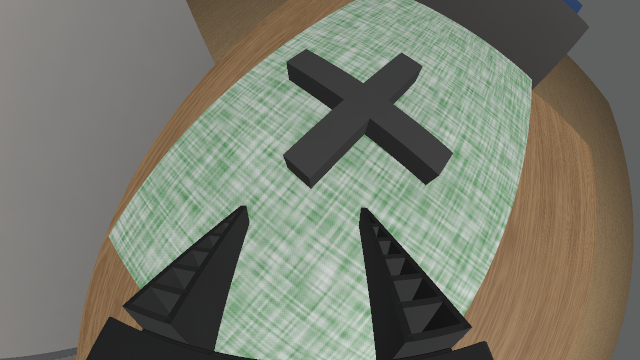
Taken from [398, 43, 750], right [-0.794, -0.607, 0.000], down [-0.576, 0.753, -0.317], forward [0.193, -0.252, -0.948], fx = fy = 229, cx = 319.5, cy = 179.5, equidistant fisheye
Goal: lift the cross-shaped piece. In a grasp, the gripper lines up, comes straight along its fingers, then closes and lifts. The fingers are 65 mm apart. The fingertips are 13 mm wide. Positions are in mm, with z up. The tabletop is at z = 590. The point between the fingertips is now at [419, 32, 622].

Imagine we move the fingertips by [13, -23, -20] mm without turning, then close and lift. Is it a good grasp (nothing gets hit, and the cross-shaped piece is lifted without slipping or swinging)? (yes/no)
no

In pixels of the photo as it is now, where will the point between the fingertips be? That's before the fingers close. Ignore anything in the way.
[310, 183]

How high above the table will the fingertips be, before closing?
12 mm

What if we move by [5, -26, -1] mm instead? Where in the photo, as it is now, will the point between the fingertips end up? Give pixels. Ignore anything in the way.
[322, 178]
